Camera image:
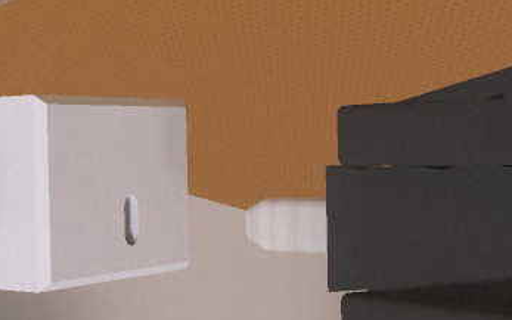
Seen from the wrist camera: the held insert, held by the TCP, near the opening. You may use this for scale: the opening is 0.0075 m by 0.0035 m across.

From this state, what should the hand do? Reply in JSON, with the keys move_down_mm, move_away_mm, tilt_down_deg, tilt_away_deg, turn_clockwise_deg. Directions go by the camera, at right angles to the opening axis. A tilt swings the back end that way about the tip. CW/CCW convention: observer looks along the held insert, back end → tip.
{"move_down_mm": 0.0, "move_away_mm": 0.0, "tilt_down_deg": 0, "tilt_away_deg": 0, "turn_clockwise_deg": 0}
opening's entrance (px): x=131, y=220
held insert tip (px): x=250, y=223
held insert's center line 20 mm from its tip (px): x=393, y=227
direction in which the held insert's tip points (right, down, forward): [-0.72, 0.01, 0.69]
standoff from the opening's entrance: 19.9 mm
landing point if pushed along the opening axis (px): x=131, y=220
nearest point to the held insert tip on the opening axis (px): x=250, y=223
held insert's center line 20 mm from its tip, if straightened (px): x=393, y=227
